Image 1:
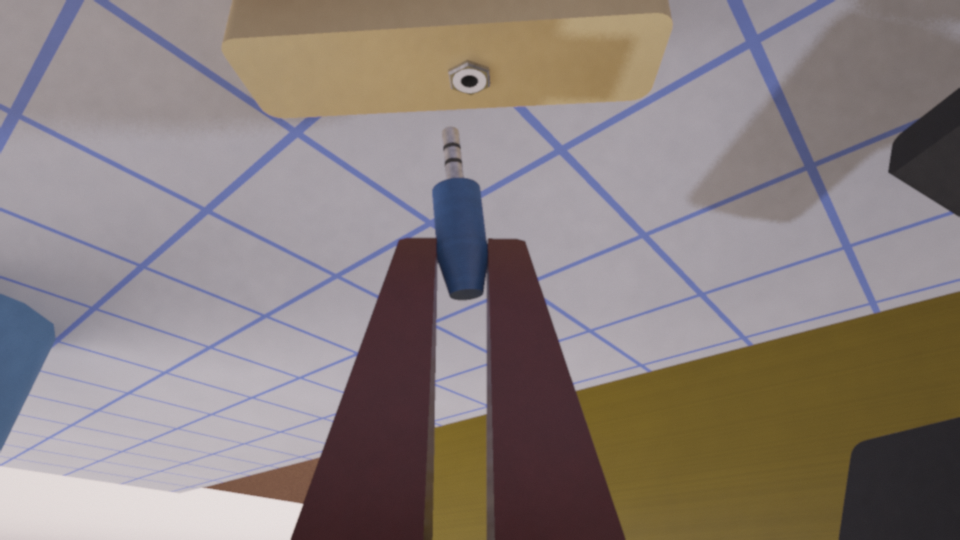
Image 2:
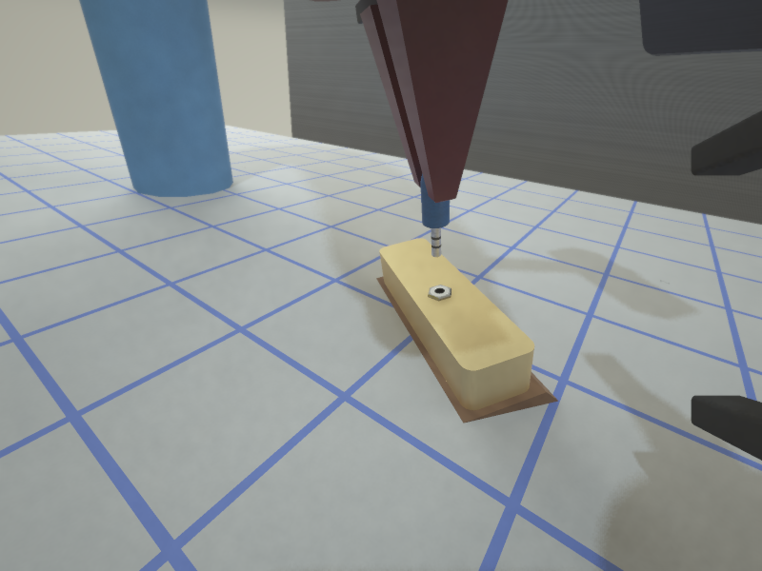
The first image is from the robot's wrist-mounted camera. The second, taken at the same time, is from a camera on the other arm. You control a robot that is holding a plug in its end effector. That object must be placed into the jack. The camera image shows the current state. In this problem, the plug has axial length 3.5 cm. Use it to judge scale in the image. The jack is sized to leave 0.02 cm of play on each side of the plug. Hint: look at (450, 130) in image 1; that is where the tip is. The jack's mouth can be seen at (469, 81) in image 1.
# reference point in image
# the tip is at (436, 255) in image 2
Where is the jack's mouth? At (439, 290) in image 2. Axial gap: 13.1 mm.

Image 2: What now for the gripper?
Tilt the plug's tail end 5° further from the camera, pivoting on its tip. Shift the plug 4 mm nearer to the camera. Then guide it straight in.
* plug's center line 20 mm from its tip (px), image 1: (458, 218)
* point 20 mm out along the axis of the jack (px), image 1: (469, 161)
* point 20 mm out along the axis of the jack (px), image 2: (437, 243)
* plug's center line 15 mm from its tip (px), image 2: (435, 219)
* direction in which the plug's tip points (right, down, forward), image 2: [0.11, 0.78, 0.62]
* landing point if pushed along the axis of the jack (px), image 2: (438, 285)
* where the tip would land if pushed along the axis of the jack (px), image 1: (451, 78)
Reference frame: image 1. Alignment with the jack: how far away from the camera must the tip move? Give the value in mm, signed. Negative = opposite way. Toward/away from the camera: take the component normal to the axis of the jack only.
1
